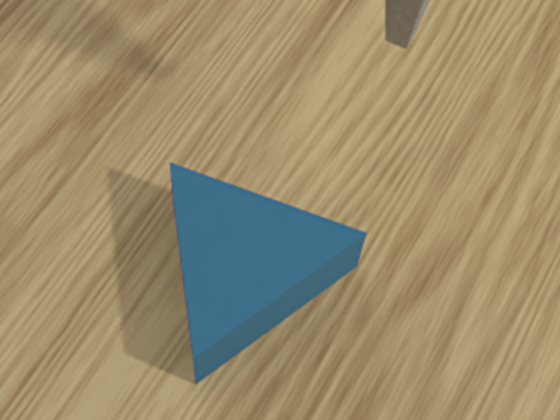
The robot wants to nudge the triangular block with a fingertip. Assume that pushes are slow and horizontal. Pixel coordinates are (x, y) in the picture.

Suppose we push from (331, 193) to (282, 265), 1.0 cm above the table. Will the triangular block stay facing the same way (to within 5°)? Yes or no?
No

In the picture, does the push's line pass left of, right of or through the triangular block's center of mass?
Right of it

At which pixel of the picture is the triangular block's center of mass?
(242, 264)

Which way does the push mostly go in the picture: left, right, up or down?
down
